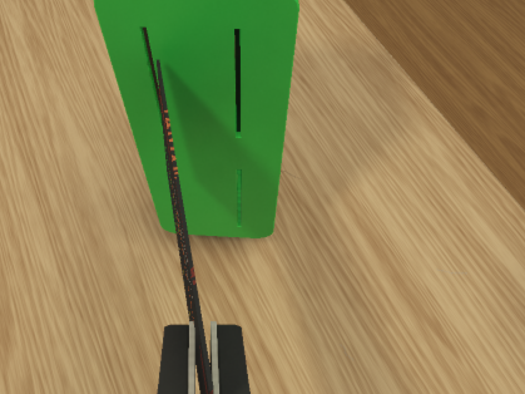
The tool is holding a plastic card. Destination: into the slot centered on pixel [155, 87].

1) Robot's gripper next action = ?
Tilt the plastic card's back end 13 deg left and 10 deg away from the camera, pivoting on its tip. Roll it 3 deg counterclockwise, as seen from its back end. Shift the plastic card 3.8 mm left and 10.1 mm towards the camera. Then guide it straight in.
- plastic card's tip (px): (163, 120)
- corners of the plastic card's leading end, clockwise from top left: (156, 62), (159, 62), (169, 168), (166, 168)
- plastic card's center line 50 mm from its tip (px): (186, 269)
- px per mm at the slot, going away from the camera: 1.9
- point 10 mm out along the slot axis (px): (151, 115)
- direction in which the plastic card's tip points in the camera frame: [-0.16, -0.73, 0.67]
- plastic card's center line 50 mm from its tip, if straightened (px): (141, 281)
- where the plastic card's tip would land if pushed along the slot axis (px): (165, 107)
